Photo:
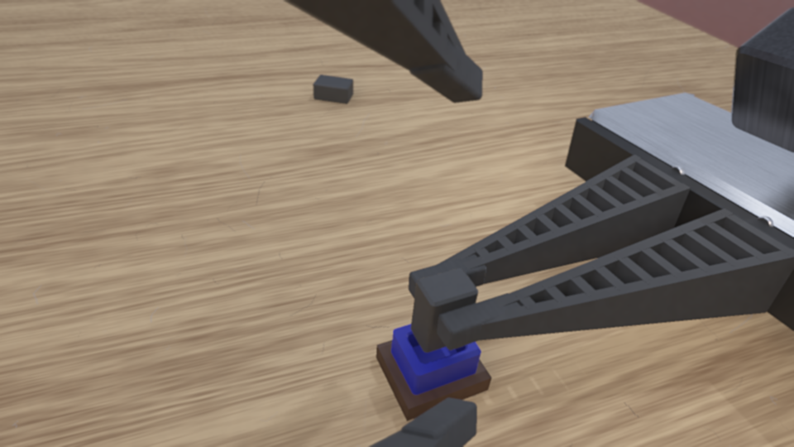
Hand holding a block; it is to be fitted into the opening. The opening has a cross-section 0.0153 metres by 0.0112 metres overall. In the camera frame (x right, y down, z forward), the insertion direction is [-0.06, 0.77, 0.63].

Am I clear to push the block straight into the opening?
Yes. It's lined up and straight, so slide it straight in.
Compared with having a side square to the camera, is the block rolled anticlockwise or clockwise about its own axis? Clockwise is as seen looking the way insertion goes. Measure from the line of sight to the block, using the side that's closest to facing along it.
anticlockwise
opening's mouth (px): [436, 341]
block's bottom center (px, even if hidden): [438, 334]
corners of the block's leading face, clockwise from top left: [412, 329], [450, 317], [465, 339], [425, 352]
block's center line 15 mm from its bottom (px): [444, 300]
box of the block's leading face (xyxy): [412, 317, 465, 352]
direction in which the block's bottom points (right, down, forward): [-0.07, 0.77, 0.63]
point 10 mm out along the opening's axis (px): [440, 319]
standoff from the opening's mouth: 3.2 mm
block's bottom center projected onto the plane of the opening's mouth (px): [437, 341]
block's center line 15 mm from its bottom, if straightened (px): [444, 300]
